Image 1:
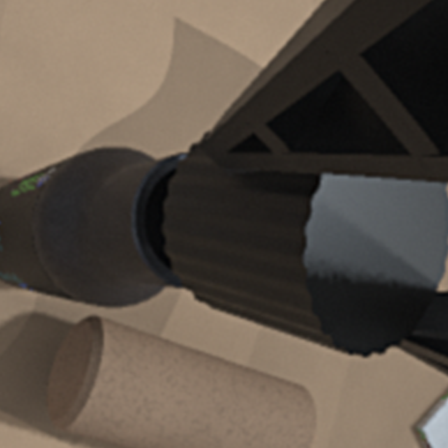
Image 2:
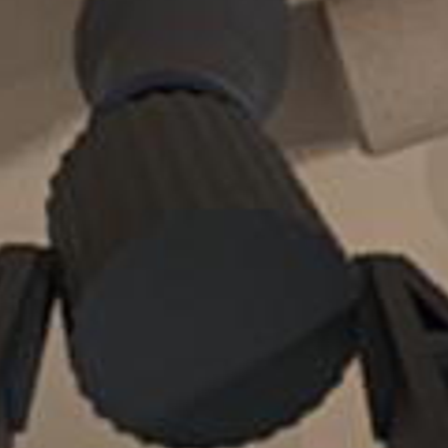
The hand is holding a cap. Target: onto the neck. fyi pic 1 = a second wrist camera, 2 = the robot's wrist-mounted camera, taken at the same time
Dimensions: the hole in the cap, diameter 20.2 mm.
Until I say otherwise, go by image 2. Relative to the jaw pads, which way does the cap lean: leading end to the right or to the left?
left

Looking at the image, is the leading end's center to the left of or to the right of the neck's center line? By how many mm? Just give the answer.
0.1 mm right
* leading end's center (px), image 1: [242, 216]
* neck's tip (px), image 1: [196, 220]
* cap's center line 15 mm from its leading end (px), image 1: [328, 230]
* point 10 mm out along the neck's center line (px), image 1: [231, 217]
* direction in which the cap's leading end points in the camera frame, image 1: [-0.44, -0.12, 0.89]
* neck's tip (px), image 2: [173, 153]
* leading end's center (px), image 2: [169, 206]
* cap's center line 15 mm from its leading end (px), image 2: [199, 285]
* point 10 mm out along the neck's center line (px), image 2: [169, 194]
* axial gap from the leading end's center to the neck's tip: 12.7 mm
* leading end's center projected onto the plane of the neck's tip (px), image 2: [174, 153]
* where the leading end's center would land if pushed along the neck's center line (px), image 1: [196, 220]

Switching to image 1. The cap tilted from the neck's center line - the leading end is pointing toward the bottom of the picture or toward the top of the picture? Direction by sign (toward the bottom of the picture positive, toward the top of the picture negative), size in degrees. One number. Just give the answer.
-9

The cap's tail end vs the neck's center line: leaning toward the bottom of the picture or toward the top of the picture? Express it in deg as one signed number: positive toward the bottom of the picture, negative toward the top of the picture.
9
